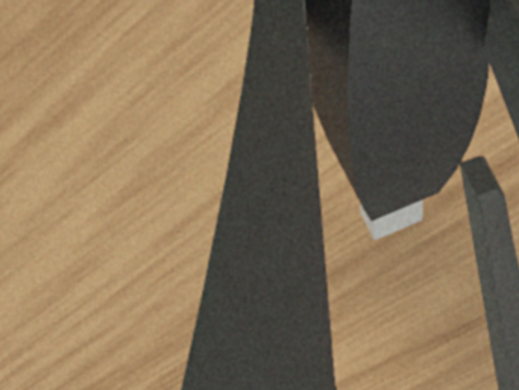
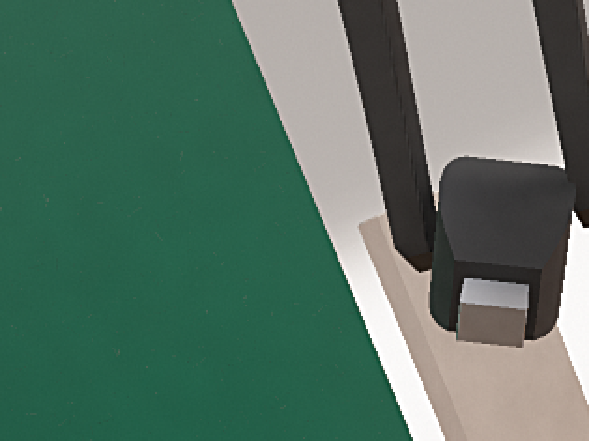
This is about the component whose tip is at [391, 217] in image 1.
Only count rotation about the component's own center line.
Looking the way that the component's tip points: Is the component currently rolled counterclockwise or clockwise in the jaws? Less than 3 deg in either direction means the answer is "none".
counterclockwise
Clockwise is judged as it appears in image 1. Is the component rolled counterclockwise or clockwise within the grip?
counterclockwise
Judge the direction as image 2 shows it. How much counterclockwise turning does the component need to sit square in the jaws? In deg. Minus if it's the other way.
21.8
